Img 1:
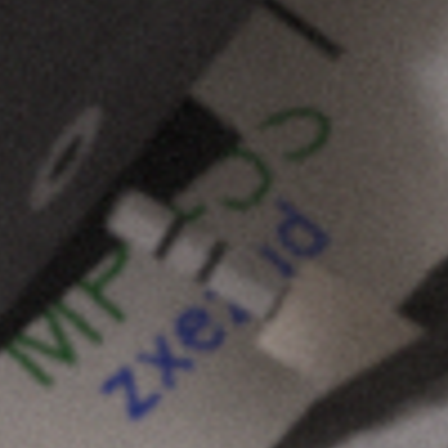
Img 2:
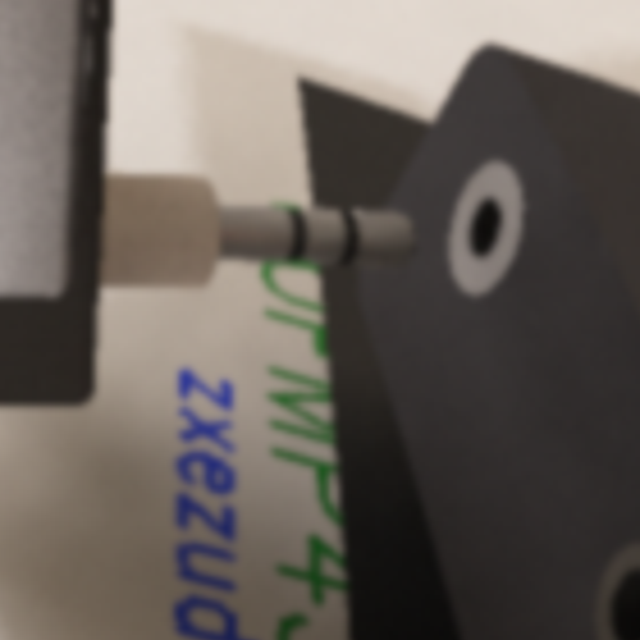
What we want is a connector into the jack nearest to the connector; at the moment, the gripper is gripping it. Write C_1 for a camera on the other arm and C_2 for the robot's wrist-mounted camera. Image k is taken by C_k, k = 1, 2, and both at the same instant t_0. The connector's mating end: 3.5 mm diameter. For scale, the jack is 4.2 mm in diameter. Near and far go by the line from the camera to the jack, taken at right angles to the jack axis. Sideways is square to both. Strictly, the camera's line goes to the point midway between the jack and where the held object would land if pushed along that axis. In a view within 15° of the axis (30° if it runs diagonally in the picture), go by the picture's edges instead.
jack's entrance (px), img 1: [65, 157]
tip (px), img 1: [114, 205]
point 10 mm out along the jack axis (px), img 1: [179, 229]
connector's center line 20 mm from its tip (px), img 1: [354, 346]
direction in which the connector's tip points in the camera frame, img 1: [-0.84, -0.51, 0.19]
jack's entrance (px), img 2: [485, 228]
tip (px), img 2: [407, 241]
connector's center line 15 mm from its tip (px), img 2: [184, 231]
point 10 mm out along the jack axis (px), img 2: [346, 192]
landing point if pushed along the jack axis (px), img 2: [469, 256]
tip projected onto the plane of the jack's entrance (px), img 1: [63, 173]
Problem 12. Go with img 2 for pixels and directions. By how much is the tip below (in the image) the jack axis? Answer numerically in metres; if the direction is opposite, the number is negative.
0.0021
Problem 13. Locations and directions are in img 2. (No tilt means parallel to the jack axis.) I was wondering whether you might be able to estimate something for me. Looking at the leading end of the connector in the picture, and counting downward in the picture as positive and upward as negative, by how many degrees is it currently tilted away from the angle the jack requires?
-9.2°
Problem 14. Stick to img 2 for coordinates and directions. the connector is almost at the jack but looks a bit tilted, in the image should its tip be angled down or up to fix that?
its tip should be angled down.
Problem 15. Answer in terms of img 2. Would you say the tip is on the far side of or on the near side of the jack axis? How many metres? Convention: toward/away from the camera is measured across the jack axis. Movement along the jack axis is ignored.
far side, 0.0012 m
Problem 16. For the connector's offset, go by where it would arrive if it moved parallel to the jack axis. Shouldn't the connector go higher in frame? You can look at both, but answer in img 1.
Yes
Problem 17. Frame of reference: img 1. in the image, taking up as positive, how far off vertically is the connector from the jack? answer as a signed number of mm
-1.1 mm
